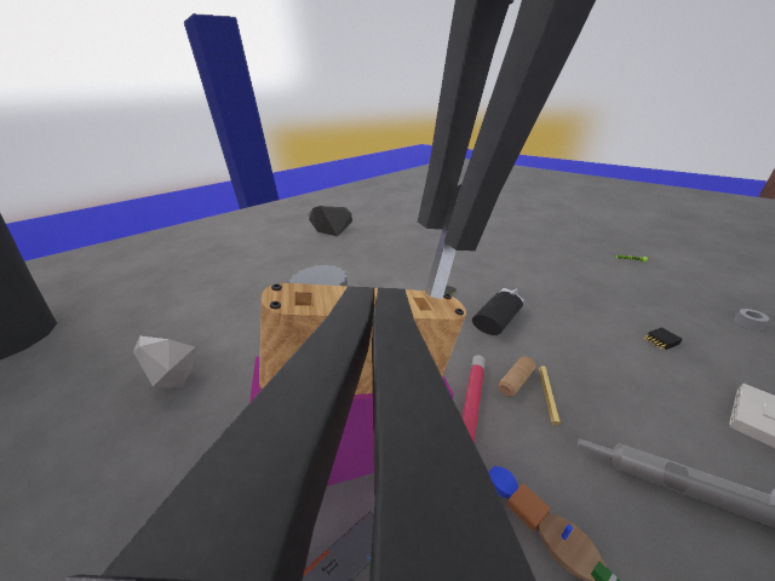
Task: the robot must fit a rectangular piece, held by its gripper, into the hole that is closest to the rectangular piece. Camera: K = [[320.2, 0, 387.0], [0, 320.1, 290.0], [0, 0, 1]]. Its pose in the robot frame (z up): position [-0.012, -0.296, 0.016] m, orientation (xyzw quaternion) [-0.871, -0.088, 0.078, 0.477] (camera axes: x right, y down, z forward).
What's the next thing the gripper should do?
Swing the rectangular piece's back end 22 degrees towards the camera, pivoting on its tip. Turn it 13 degrees counterclockwise, as seen from its back end. Move the rectangular piece 4 mm left and 3 mm towards the camera. Then push it straight in.
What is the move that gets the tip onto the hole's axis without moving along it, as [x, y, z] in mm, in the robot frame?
[-3.7, -2.9, 1.3]
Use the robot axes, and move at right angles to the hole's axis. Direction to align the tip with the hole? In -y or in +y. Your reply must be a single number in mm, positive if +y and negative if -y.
-3
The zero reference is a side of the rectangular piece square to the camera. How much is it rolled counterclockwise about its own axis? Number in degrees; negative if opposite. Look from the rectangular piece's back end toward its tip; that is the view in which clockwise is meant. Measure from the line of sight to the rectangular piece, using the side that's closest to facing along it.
+17
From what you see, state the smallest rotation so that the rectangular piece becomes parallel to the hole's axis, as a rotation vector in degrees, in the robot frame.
[21, 1, -5]
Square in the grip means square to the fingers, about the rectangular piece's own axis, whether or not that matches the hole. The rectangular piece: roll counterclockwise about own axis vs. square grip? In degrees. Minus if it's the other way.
-24
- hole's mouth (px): (422, 303)
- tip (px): (433, 296)
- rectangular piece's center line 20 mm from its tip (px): (444, 254)
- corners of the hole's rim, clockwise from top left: (412, 297), (423, 297), (432, 310), (420, 310)
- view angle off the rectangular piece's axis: 85 degrees
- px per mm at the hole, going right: 2.2
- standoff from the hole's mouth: 4 mm
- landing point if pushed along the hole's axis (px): (430, 303)
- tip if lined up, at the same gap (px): (424, 296)
